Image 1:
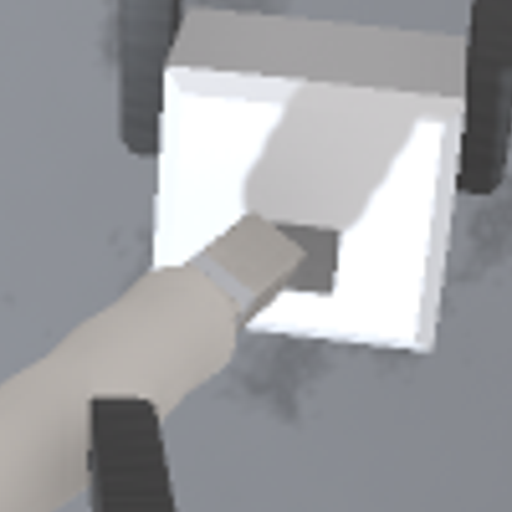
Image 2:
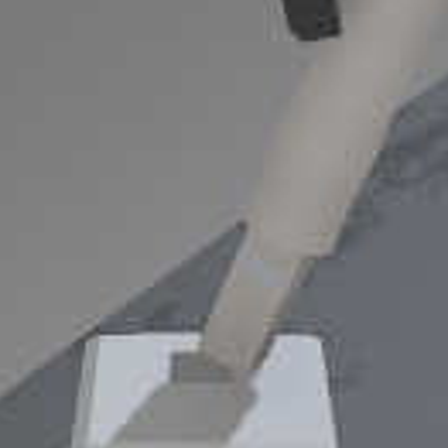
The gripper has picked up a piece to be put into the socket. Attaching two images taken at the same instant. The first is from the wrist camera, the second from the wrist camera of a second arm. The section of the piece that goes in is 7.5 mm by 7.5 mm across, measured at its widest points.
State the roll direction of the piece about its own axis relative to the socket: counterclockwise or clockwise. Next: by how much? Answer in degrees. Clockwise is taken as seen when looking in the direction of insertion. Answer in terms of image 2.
clockwise, 25°

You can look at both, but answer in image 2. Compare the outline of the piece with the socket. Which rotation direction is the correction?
Counterclockwise

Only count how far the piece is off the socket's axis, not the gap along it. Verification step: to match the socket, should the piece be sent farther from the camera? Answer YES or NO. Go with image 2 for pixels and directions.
YES

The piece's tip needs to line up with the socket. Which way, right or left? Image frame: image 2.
left

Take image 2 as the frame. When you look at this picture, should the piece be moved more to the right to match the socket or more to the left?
left

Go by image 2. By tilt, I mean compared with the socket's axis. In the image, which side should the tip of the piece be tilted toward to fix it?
Right
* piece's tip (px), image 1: (264, 254)
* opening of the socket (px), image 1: (301, 259)
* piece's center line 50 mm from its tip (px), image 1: (7, 465)
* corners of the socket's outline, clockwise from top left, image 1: (268, 222), (341, 231), (333, 296), (262, 287)
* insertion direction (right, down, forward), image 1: [0.26, -0.44, 0.86]
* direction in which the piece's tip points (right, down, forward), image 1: [0.58, -0.38, 0.71]
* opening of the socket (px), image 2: (200, 365)
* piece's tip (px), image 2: (231, 353)
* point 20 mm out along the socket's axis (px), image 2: (200, 223)
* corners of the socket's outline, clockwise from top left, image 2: (170, 350), (230, 350), (231, 381), (169, 381)
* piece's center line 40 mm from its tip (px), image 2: (359, 69)
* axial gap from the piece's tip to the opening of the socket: 2.6 mm
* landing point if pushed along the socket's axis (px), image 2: (231, 370)
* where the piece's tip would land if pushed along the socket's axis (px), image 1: (266, 244)

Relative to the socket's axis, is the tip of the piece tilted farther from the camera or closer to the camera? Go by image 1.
closer
